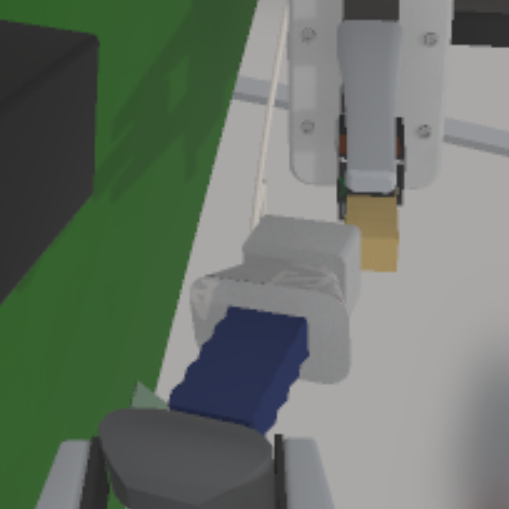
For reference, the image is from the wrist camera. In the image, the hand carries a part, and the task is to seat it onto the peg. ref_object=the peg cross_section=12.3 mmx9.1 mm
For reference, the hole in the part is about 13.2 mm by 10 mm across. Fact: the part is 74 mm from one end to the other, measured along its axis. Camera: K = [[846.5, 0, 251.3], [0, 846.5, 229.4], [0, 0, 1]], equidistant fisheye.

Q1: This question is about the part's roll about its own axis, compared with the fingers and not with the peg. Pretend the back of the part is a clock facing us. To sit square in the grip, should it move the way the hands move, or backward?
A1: It should move the way the hands move, 3.1°.

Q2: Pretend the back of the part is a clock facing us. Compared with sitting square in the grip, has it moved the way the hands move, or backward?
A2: It has moved backward, 3.1°.

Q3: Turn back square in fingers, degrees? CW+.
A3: +3.1°

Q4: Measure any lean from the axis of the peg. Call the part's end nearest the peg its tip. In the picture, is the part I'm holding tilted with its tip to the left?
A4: No

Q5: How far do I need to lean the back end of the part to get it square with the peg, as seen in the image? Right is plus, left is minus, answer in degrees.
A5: 13.9°

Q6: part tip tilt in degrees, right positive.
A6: 13.9

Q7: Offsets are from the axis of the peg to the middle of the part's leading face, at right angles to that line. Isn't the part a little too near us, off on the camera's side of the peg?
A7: Yes

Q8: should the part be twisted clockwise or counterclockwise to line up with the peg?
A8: clockwise

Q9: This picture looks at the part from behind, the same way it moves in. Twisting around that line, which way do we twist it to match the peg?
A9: Clockwise.

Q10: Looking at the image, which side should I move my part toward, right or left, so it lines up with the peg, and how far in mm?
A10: Right, 13.0 mm
